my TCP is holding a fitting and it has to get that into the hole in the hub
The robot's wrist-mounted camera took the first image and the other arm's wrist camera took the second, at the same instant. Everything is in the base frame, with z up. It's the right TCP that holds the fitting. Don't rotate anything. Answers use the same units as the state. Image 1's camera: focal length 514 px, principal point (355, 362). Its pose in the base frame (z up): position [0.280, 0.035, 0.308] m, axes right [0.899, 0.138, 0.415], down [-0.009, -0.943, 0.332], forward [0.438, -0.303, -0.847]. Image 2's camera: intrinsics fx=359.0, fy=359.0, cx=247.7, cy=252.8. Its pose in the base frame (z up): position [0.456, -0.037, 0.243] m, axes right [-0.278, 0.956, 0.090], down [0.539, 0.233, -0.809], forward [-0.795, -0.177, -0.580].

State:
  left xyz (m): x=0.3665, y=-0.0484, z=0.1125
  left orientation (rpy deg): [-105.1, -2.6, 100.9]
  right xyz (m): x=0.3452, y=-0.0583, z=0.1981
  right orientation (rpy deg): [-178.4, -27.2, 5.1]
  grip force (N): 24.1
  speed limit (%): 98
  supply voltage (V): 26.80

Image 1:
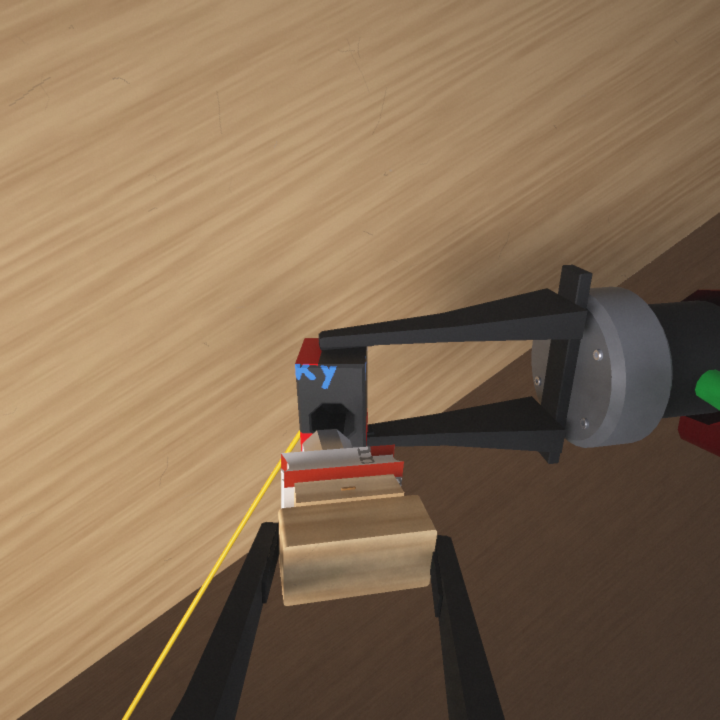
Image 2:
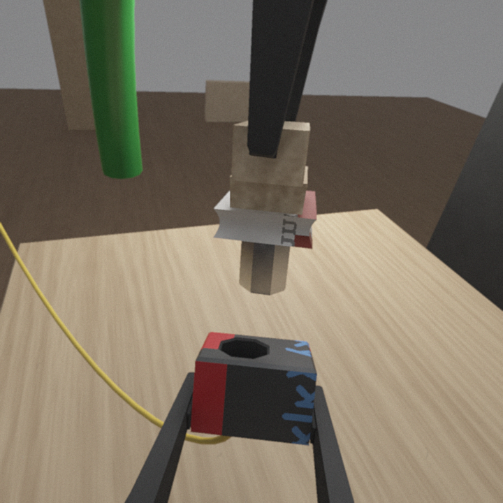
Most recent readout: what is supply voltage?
26.80 V
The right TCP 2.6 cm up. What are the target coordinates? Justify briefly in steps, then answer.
Now at x=0.3452, y=-0.0583, z=0.1981
Move by x=0.0000, y=0.0000, z=0.0260
x: 0.3452 + 0.0000 = 0.3452
y: -0.0583 + 0.0000 = -0.0583
z: 0.1981 + 0.0260 = 0.2241
Answer: x=0.3452, y=-0.0583, z=0.2241
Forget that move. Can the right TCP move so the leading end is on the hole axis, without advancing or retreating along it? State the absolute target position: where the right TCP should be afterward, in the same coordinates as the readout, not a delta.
x=0.3462, y=-0.0632, z=0.1979
